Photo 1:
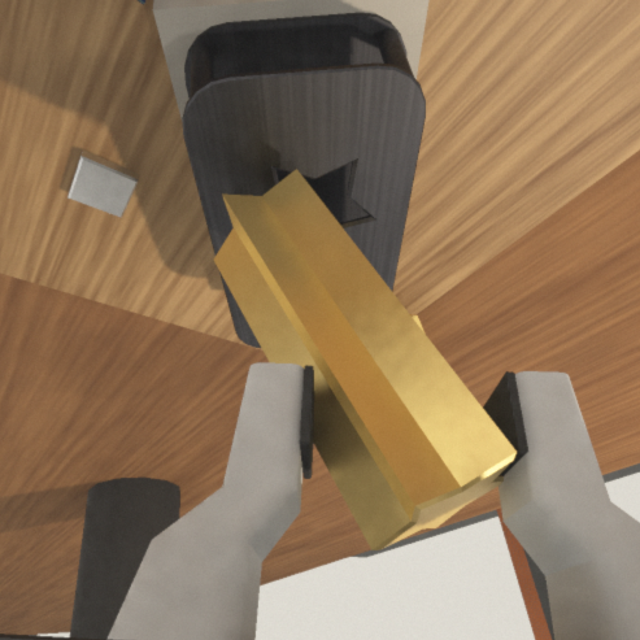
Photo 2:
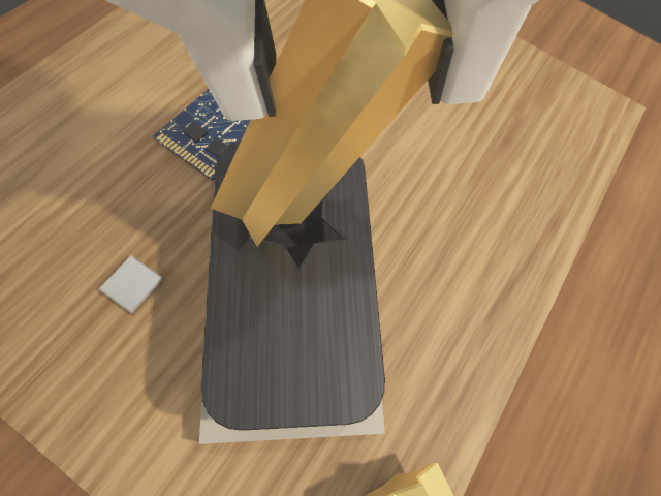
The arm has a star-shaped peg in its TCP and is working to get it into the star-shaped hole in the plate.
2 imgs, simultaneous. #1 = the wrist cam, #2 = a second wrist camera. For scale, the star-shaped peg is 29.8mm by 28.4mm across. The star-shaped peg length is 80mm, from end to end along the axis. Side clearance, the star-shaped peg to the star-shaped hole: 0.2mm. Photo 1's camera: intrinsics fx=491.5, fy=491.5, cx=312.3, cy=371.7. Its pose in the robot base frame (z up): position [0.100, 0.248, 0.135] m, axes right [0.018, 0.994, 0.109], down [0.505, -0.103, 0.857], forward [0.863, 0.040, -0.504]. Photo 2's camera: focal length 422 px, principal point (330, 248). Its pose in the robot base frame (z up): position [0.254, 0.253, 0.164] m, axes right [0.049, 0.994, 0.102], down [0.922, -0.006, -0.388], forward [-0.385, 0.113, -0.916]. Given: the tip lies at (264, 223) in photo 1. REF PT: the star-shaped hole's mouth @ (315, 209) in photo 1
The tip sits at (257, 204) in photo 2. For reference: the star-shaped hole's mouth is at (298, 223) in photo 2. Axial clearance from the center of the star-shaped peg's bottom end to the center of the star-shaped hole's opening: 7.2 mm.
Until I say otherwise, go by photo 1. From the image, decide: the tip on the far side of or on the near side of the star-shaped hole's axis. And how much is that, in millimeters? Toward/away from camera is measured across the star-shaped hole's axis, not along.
4.0 mm to the near side

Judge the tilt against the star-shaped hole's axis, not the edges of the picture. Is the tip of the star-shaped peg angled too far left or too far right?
Too far left
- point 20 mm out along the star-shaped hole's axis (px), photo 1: (324, 266)
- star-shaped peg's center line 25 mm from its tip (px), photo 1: (309, 291)
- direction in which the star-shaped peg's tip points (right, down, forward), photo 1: [-0.45, -0.75, 0.48]
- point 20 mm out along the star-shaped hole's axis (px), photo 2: (300, 194)
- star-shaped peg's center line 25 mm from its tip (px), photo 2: (284, 161)
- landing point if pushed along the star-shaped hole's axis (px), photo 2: (258, 214)
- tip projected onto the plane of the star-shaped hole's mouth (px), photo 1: (263, 203)

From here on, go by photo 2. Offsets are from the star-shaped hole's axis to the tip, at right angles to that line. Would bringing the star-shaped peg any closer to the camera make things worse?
No

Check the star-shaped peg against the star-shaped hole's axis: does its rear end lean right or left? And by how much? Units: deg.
20.5° right

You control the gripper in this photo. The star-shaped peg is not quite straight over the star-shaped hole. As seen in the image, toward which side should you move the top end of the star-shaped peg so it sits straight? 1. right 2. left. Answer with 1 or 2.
2
